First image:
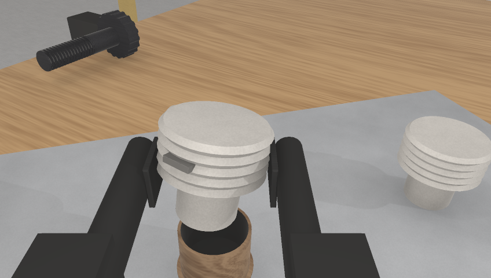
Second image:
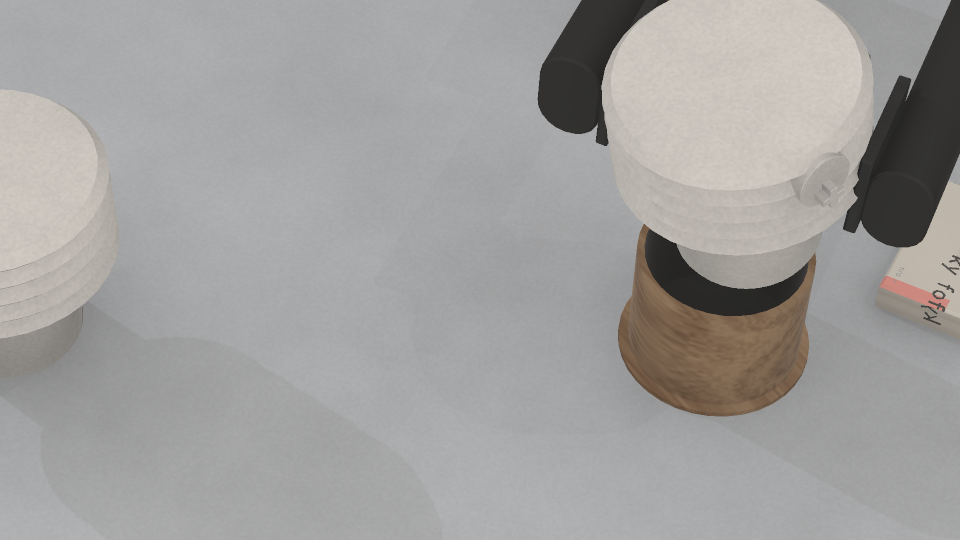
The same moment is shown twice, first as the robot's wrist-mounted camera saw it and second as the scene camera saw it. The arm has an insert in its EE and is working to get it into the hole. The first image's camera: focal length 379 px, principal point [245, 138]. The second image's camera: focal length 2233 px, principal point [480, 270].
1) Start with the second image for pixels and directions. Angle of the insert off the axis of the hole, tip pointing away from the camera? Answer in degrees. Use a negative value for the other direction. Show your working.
Tip at [748, 231]
30 mm back along its center line: [740, 132]
If it were straight, that would be at [766, 122]
The difference has a component of 12.7 px closer to the camera
At about 3.92 px/mm, that's 12.7 / 3.92 = 3.2 mm
Its top leans asin(3.2 / 30) = 6° that way, so its tip points farther from the camera
Answer: 6
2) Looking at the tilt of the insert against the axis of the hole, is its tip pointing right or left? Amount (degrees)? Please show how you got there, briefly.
Tip at [748, 231]
30 mm back along its center line: [740, 132]
If it were straight, that would be at [766, 122]
The difference has a component of 24.2 px left
At about 5.55 px/mm, that's 24.2 / 5.55 = 4.4 mm
Its top leans asin(4.4 / 30) = 8° that way, so its tip points right
Answer: right, 8 deg
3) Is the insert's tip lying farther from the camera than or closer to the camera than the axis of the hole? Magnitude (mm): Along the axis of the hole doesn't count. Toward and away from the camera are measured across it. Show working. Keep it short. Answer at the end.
The second image: tip at [748, 231], hole at [726, 252]
The first image: tip at [206, 212], hole at [214, 227]
Let g be the gap along the axis, d the offset away from the second image's camera, and s the offset to the right in the second image
s ≈ 3.5 mm
In the second image it looks 4.6 mm out along the axis: 0.66 g + 0.75 d = 4.6
In the first image it looks 7.1 mm out along the axis: 0.68 g - 0.73 d - 0.11 s = 7.1
Solving: g = 9.0 mm, d = -1.8 mm
Answer: closer, 1.8 mm
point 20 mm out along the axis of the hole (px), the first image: [214, 196]
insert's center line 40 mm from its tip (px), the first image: [216, 134]
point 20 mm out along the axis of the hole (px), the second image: [737, 183]
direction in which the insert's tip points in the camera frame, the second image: [0.15, 0.58, 0.80]
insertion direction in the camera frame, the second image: [-0.02, 0.65, 0.76]
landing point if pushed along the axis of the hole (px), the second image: [743, 262]
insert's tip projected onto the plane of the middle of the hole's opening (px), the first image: [206, 225]
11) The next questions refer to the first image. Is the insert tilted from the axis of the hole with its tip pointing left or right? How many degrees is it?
left, 7 deg
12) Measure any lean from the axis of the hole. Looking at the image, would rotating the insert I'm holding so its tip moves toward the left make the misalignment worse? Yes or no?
Yes
